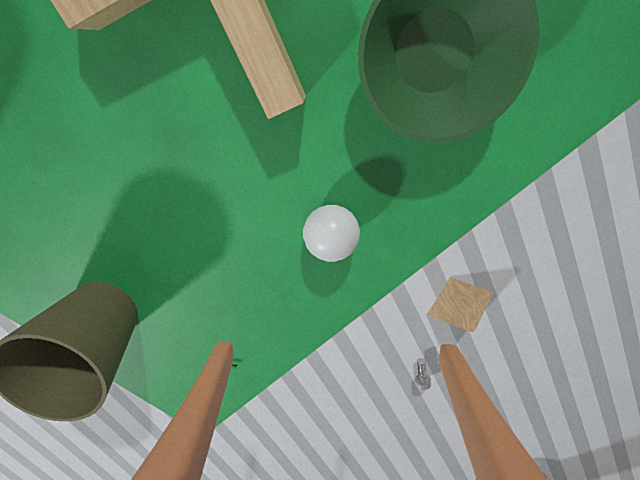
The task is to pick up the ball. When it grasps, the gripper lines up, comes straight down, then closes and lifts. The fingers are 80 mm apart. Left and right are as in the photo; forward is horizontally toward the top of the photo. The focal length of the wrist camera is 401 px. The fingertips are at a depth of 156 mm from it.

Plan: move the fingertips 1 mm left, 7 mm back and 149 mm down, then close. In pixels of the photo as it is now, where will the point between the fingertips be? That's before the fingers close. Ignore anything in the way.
[330, 216]

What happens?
It slips out of the fingers as they lift.

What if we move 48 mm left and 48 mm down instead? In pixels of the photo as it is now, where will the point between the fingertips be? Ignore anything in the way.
[238, 282]

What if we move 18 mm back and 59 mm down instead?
[333, 300]
